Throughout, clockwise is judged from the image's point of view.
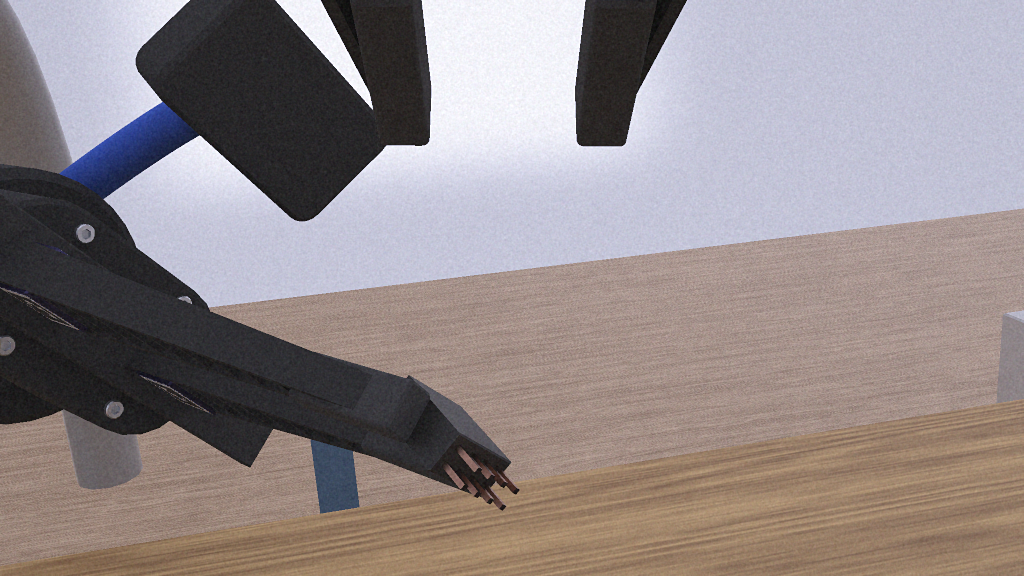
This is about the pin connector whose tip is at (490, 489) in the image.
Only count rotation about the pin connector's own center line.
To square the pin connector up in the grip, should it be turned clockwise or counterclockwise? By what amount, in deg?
clockwise, 7 degrees
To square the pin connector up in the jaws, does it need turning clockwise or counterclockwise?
clockwise
